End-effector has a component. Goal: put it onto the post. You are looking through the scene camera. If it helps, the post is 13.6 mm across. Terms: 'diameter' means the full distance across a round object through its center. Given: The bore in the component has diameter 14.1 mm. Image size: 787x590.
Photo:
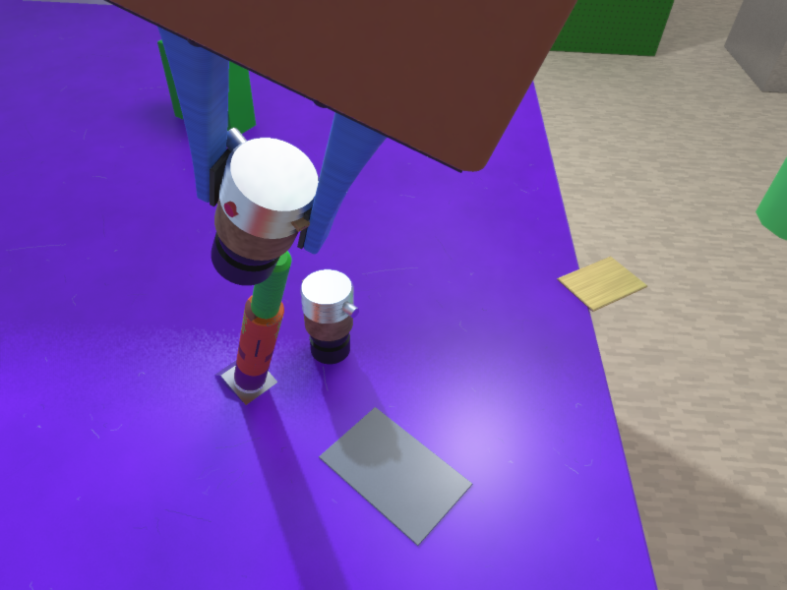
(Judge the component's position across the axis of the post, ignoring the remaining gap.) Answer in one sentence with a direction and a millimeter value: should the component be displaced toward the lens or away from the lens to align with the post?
It should be displaced 7 mm away from the lens.
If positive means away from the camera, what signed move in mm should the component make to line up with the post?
+7 mm
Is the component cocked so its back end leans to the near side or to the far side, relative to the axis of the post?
Near side
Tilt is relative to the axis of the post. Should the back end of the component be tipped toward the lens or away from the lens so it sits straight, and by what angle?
Away from the lens, 3°
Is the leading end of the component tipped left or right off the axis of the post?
Left
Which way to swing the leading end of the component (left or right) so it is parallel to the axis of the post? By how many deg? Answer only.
Right, 7°
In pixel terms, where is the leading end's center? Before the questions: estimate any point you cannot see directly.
(243, 257)
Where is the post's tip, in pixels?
(276, 256)
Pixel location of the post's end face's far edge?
(277, 246)
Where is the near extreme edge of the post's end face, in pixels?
(274, 265)
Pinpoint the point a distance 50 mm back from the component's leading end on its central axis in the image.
(271, 184)
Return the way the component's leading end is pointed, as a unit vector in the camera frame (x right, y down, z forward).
[-0.38, 0.42, 0.82]
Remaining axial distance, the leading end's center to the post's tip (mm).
6 mm
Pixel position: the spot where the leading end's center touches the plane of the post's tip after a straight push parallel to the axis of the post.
(242, 265)
